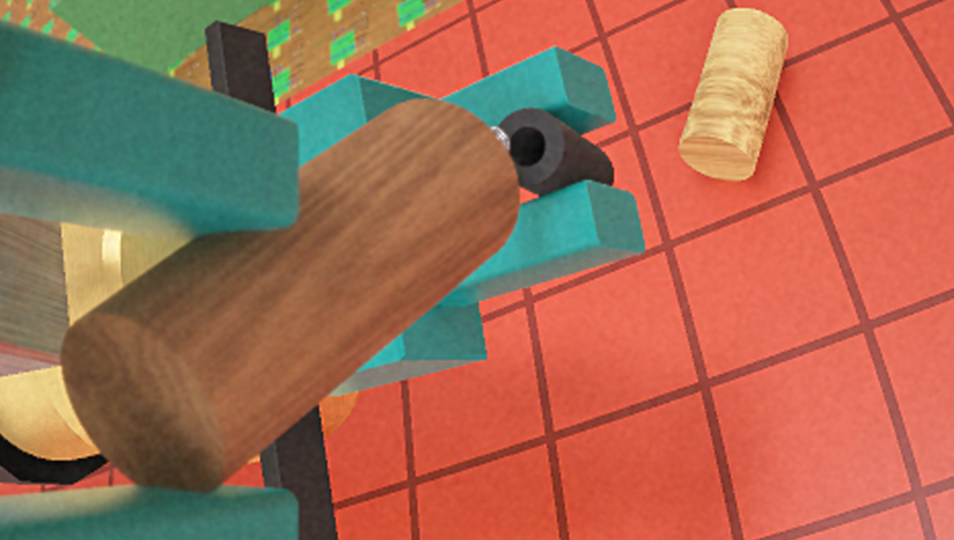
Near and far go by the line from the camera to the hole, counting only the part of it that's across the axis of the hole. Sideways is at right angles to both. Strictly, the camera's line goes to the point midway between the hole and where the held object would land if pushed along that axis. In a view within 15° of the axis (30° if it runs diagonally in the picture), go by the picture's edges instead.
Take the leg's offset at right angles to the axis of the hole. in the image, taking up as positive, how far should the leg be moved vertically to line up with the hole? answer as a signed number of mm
+2.0 mm
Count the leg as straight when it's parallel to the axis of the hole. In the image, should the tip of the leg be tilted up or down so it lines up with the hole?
down
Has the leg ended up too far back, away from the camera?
Yes
